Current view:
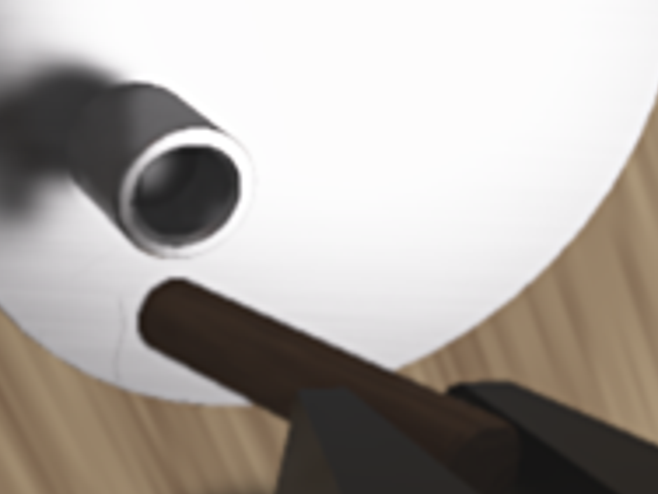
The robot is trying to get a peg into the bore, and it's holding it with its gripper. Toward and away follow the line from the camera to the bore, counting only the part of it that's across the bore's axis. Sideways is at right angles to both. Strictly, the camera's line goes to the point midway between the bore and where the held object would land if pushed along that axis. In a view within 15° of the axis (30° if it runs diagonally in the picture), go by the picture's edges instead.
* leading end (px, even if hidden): (167, 313)
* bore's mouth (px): (187, 195)
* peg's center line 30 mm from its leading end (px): (418, 436)
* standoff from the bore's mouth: 3.3 mm
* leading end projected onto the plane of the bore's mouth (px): (153, 297)
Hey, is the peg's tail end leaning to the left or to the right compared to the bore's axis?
right
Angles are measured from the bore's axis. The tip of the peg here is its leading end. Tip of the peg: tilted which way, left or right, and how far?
14° to the left
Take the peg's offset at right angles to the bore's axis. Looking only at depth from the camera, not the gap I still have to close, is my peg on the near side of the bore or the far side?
It's on the far side.
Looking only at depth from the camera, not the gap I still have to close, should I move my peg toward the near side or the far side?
Toward the near side.
